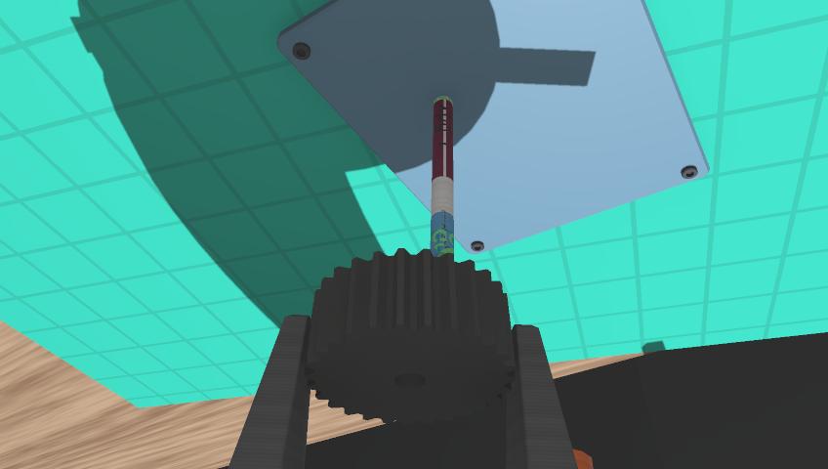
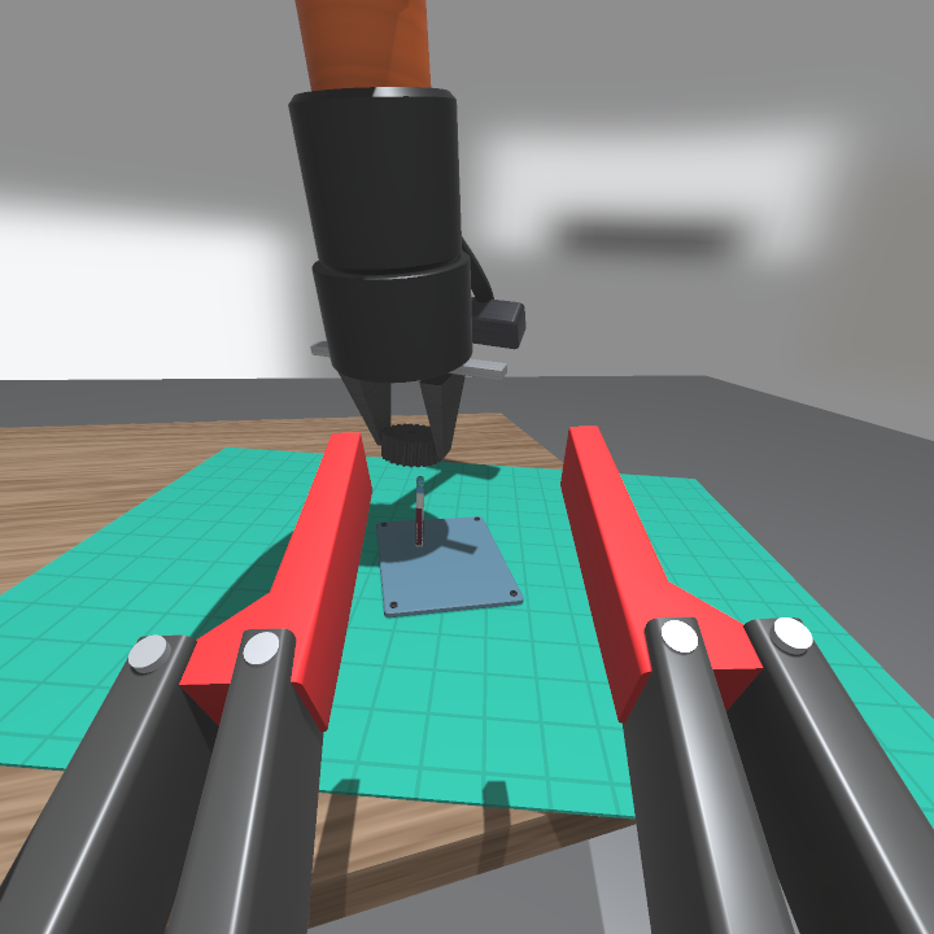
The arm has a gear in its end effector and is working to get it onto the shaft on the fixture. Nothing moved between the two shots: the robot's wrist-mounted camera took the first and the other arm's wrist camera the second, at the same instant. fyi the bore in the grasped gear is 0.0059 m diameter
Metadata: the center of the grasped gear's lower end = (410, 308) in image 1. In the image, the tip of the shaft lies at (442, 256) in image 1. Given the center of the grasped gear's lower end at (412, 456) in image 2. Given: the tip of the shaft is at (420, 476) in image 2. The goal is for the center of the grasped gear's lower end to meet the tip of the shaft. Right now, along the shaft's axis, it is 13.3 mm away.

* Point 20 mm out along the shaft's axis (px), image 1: (441, 339)
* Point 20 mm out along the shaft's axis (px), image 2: (421, 447)
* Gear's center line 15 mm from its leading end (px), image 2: (413, 433)
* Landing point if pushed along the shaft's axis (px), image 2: (411, 475)
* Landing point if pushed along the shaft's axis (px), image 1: (413, 255)
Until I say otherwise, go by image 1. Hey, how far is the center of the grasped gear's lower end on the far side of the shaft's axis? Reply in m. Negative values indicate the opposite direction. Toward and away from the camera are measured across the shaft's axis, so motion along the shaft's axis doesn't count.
0.0000
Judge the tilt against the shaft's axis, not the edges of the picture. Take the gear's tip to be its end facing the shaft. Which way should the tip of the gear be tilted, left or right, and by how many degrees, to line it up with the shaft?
Right, 2 degrees
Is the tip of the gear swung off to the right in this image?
No.
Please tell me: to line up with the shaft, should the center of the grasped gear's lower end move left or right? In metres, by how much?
Right, 0.0062 m
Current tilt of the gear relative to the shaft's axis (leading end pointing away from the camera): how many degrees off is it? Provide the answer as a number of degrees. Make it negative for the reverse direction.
2
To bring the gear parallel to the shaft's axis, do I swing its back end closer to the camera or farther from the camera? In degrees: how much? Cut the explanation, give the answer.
Farther, 2 degrees
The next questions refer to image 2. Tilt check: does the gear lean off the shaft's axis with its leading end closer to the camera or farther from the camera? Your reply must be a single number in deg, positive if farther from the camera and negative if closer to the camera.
0
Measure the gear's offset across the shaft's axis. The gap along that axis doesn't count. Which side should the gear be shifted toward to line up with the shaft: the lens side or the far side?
the lens side
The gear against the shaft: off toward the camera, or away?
away
